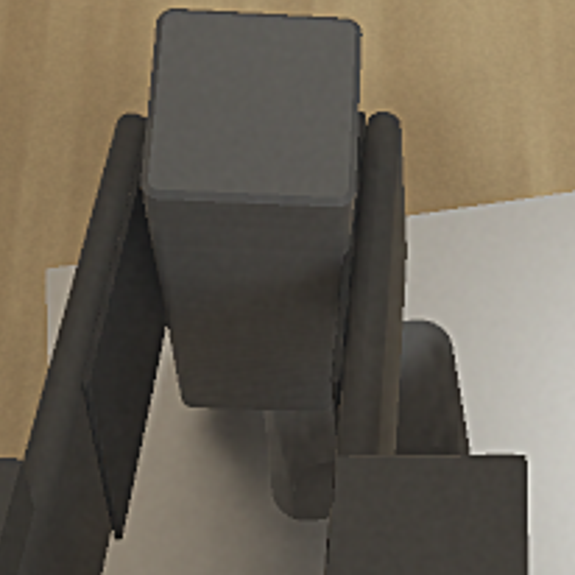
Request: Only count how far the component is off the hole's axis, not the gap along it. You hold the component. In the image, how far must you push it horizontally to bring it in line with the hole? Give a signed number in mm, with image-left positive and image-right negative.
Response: -9.2 mm
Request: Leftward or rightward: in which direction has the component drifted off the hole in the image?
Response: Leftward
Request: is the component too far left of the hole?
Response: yes
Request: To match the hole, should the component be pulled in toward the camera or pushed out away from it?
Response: Pulled in
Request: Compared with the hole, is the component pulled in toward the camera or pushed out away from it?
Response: Pushed out
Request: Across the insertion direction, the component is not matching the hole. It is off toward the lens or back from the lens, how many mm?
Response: Back from the lens, 9.9 mm.
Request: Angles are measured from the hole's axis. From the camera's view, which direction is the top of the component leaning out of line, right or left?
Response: Right
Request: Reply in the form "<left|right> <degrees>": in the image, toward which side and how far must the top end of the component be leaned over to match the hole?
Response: left 4
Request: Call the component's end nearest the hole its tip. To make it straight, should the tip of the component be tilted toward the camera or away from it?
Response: The tip should be tilted 11° toward the camera.
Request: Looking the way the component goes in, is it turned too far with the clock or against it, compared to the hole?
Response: With it
